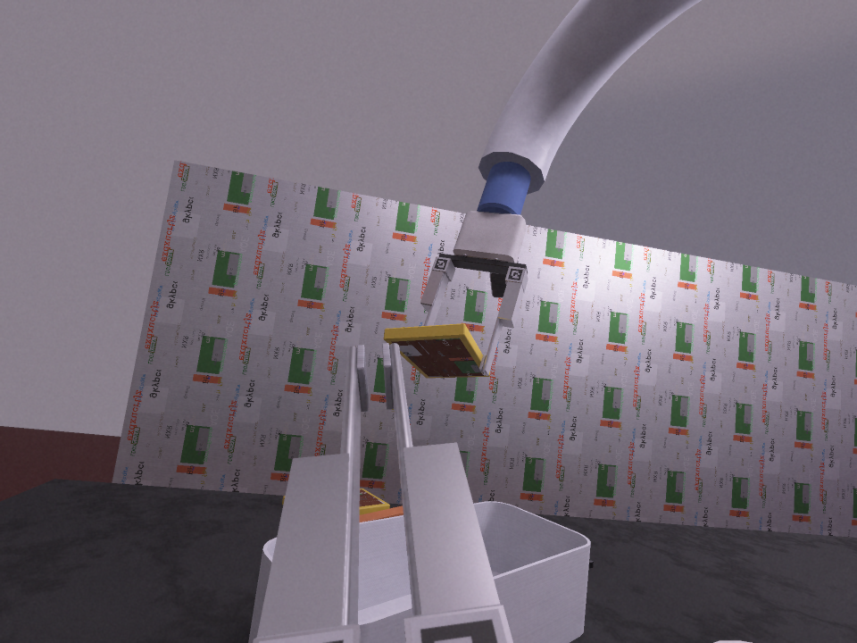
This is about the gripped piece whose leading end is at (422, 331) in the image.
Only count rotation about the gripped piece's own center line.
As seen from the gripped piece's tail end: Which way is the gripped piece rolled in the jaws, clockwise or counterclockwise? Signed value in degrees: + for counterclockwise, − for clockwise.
-15
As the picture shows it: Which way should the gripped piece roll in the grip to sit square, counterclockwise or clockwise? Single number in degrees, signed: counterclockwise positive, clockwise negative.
-15
